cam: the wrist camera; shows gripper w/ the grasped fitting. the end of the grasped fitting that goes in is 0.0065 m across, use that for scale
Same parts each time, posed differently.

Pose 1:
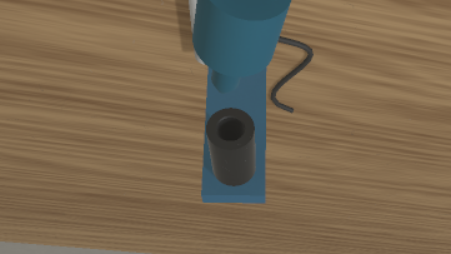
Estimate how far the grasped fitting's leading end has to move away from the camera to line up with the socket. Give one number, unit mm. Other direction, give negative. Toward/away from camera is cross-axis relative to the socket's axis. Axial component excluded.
-3.9
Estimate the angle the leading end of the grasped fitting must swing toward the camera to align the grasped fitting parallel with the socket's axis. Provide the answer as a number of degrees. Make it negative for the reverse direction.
+1
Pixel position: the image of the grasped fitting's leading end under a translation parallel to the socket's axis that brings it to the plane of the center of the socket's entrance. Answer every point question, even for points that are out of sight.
(226, 115)
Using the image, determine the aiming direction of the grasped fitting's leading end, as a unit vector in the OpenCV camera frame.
[-0.22, 0.37, 0.90]

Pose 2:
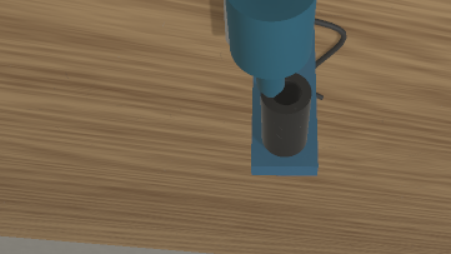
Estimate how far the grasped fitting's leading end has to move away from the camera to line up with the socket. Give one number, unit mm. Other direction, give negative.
+0.3
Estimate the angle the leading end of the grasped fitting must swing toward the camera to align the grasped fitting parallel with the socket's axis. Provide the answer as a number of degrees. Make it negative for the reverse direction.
0
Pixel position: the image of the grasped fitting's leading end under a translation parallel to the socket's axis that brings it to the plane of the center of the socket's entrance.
(270, 92)
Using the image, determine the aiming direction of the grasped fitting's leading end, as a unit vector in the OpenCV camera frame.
[-0.02, 0.39, 0.92]

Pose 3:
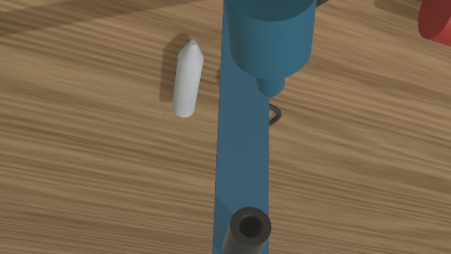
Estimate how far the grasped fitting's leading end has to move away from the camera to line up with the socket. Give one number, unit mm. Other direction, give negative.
-16.0
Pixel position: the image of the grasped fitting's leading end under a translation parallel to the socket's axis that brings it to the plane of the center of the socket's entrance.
(245, 171)
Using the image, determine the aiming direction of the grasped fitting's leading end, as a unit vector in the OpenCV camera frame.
[-0.02, 0.39, 0.92]

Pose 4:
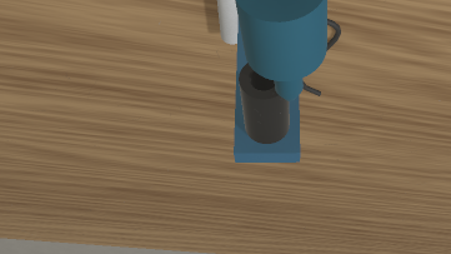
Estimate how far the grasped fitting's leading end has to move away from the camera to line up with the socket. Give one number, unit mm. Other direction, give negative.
+5.7
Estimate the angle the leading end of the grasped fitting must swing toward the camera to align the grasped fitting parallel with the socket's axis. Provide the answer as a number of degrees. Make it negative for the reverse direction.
-1
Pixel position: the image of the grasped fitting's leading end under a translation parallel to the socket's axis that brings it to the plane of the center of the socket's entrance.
(289, 97)
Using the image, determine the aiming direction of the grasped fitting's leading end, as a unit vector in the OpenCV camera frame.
[0.06, 0.41, 0.91]

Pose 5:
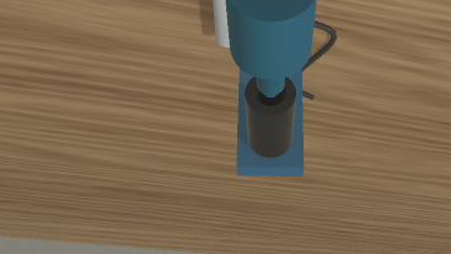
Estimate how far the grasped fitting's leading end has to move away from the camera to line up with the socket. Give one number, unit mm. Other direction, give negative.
0.0
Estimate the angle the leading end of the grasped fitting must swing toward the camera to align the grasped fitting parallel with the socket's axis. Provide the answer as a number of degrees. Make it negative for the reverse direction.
0
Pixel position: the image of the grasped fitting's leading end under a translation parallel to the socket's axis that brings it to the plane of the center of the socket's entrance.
(270, 92)
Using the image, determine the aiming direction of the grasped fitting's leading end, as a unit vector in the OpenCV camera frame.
[-0.02, 0.39, 0.92]

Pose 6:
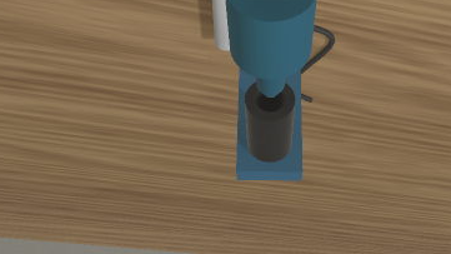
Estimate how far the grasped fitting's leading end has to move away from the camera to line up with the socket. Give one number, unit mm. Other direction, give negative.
0.0
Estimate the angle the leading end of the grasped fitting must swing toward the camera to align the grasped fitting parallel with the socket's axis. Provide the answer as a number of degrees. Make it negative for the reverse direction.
0
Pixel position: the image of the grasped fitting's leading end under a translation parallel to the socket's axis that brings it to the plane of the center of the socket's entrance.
(270, 99)
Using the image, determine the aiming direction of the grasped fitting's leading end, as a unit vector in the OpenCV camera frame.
[-0.02, 0.39, 0.92]

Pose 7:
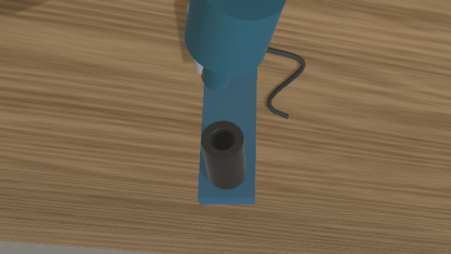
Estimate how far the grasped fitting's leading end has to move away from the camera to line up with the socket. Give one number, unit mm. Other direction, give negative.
+3.6
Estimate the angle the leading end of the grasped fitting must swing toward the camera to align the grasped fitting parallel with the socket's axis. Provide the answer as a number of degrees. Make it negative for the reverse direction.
+3
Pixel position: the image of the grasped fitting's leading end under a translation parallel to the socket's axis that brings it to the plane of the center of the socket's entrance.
(222, 150)
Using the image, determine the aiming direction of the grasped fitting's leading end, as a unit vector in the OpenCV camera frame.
[-0.26, 0.37, 0.89]
